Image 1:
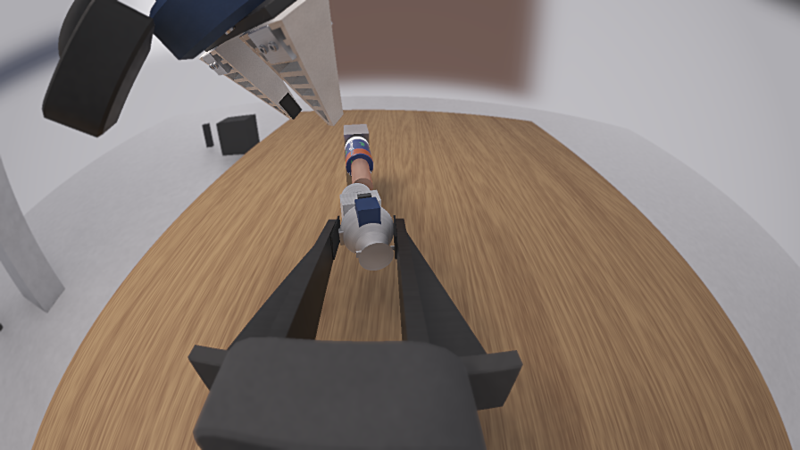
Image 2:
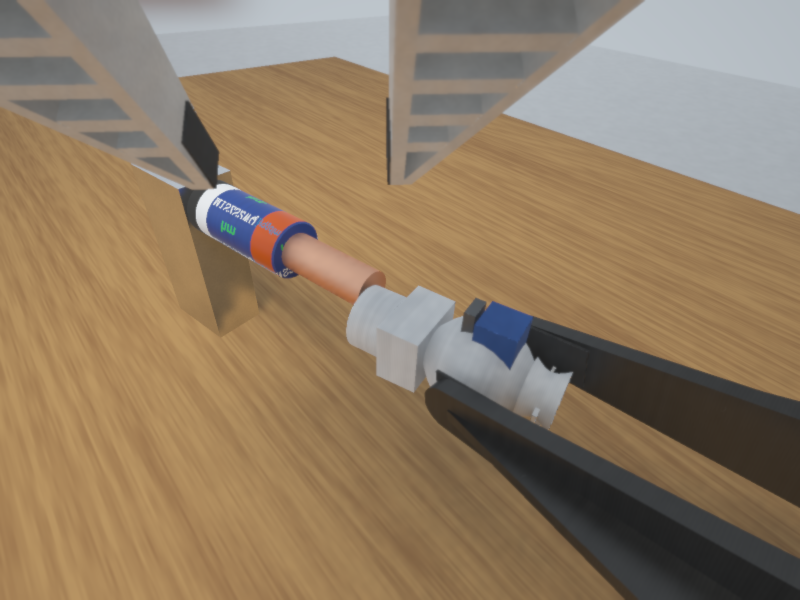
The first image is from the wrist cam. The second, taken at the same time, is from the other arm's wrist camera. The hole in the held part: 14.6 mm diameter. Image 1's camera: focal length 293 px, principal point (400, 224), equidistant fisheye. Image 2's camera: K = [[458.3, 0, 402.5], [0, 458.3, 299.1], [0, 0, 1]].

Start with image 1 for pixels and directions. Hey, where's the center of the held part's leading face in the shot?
(356, 196)
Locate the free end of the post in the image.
(362, 187)
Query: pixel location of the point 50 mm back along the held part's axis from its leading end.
(371, 242)
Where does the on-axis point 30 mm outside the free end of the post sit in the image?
(366, 211)
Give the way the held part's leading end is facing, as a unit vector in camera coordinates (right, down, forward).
[-0.28, -0.55, 0.79]
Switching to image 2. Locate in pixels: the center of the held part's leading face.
(365, 315)
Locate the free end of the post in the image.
(372, 291)
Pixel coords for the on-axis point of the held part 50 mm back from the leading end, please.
(515, 383)
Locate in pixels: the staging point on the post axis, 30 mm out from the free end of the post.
(452, 333)
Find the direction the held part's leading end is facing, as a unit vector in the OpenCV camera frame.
[-0.85, -0.36, 0.38]
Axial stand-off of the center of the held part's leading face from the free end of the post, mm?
1 mm
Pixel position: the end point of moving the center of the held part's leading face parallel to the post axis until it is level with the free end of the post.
(362, 313)
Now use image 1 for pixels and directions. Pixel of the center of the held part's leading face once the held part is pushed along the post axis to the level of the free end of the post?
(355, 195)
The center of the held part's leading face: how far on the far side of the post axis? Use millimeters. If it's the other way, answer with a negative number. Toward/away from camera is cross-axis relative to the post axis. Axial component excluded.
6
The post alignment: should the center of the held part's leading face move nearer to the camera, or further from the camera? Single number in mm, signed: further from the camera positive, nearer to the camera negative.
-6
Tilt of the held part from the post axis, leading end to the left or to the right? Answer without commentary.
left
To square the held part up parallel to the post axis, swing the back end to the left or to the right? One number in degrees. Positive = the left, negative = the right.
6
